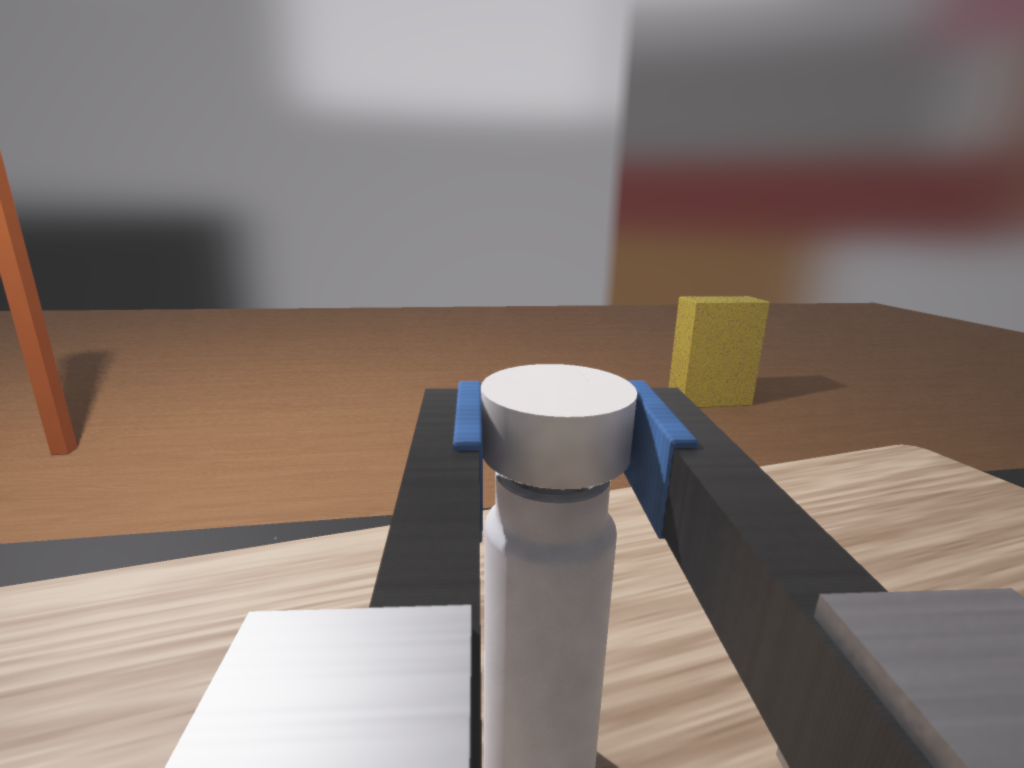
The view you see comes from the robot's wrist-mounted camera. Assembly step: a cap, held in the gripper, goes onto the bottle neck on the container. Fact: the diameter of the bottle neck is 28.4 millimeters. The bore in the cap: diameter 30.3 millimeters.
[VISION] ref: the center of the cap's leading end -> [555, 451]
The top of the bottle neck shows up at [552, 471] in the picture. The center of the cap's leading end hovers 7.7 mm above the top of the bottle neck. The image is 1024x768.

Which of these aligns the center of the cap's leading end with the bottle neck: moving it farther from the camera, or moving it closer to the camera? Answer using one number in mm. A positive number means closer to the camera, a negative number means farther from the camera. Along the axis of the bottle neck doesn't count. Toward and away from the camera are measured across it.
-5.1
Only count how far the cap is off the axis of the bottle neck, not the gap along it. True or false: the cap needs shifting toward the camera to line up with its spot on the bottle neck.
False
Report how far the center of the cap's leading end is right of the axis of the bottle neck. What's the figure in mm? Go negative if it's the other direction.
+0.3
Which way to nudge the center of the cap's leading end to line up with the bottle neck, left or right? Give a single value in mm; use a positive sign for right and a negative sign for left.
-0.3
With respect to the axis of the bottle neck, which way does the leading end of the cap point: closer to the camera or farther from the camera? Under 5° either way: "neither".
neither
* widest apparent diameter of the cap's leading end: 149 px
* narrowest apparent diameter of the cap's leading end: 67 px
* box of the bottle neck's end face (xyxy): [498, 448, 608, 499]
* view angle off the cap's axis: 64°
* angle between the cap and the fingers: 91°
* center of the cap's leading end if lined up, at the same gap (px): [554, 442]
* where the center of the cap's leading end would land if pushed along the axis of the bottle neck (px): [553, 481]
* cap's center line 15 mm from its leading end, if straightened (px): [558, 391]
